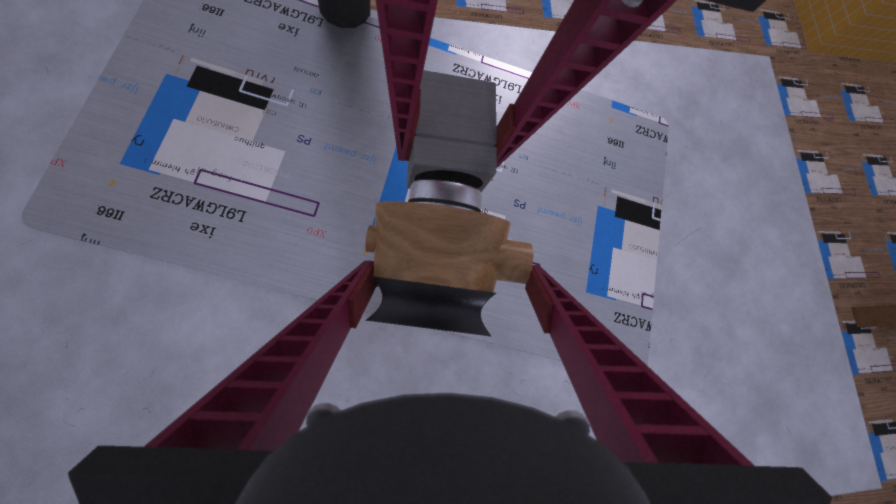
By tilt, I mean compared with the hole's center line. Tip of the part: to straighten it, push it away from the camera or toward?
Away
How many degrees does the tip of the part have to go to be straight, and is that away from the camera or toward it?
7°, away from the camera
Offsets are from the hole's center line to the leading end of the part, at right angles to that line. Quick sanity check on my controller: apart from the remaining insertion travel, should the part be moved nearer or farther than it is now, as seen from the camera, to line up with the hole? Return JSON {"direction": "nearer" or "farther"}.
{"direction": "farther"}
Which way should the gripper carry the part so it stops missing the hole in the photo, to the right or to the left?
It should carry it to the right.
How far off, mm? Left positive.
0.8 mm
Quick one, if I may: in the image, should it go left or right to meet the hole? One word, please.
right
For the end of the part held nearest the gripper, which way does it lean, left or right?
left
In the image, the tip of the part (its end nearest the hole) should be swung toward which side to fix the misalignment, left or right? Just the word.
left
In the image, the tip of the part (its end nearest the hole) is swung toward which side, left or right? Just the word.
right
